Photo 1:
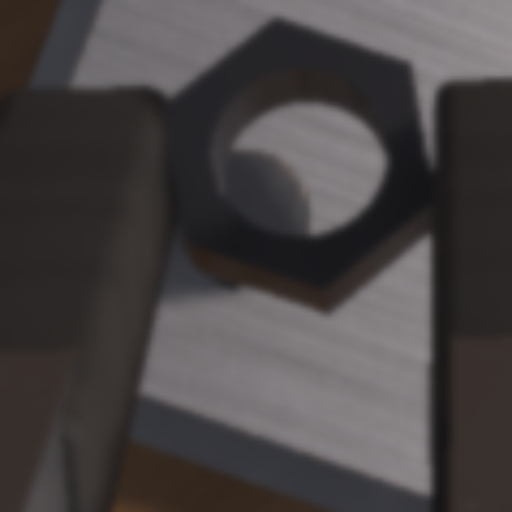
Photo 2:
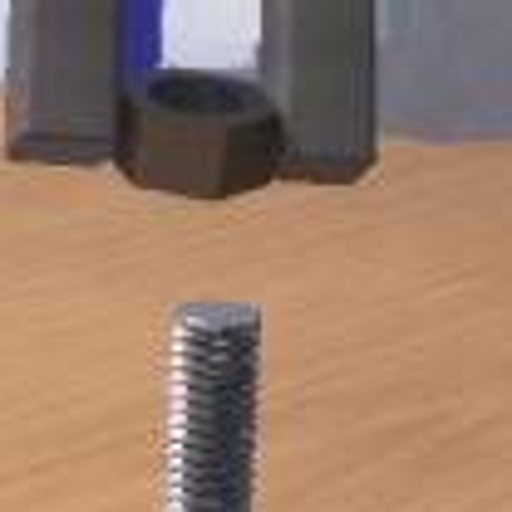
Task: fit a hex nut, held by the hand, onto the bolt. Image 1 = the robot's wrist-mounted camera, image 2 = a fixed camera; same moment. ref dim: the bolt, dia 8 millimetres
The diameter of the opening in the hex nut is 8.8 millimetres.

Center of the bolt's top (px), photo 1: (242, 214)
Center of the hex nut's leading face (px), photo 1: (306, 183)
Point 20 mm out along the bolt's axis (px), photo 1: (239, 194)
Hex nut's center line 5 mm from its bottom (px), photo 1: (301, 160)
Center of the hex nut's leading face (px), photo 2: (187, 170)
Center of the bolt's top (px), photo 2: (217, 311)
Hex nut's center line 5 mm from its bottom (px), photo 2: (195, 116)
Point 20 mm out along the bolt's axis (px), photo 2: (228, 82)
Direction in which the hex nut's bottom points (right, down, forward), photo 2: [-0.15, 0.98, 0.15]
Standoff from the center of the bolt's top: 12 mm
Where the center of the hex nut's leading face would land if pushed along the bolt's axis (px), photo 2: (180, 315)
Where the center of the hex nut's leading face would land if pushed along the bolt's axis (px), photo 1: (303, 196)

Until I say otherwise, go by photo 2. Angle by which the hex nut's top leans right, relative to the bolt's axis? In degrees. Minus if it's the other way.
+6

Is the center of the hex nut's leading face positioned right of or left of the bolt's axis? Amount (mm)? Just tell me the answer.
Left, 3 mm

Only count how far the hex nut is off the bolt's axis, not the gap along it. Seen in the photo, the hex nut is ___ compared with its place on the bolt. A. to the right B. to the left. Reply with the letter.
B

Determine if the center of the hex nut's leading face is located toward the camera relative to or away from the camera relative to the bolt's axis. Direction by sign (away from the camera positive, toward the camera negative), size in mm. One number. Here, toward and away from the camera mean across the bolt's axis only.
-2

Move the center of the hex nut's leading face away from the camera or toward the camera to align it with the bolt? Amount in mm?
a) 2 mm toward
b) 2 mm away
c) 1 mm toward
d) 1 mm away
b

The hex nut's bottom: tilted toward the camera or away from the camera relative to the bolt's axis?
Away

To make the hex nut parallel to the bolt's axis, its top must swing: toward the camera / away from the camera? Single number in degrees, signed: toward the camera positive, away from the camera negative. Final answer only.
-9
